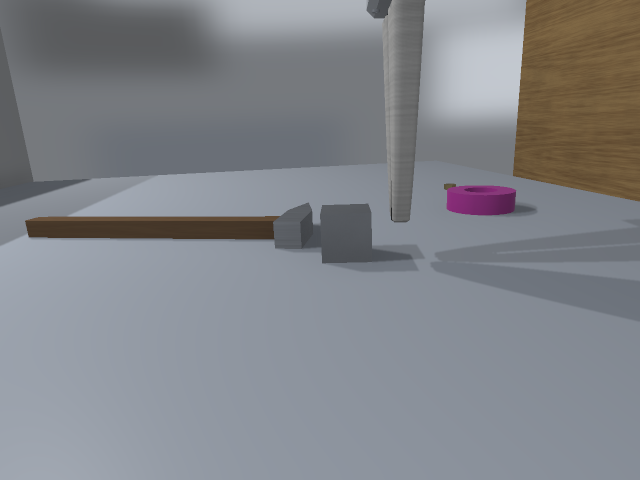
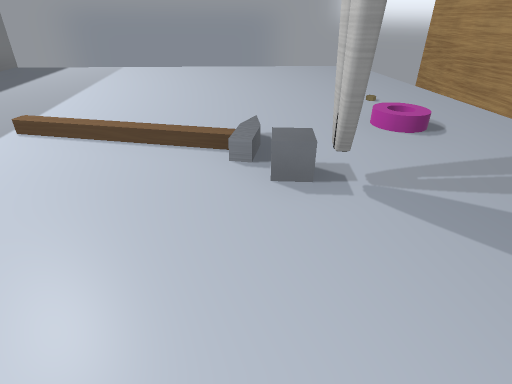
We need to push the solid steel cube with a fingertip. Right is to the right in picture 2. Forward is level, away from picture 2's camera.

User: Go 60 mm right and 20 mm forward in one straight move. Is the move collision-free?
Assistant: Yes
